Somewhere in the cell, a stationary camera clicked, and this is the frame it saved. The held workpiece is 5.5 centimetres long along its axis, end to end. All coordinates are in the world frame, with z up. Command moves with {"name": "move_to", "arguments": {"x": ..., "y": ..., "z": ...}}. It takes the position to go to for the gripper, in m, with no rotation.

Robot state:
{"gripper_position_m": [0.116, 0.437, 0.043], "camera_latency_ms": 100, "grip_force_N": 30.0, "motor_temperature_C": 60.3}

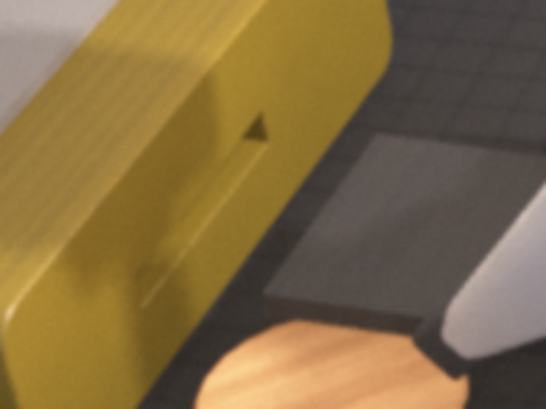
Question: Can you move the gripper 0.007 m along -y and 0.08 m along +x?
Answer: {"name": "move_to", "arguments": {"x": 0.196, "y": 0.430, "z": 0.043}}
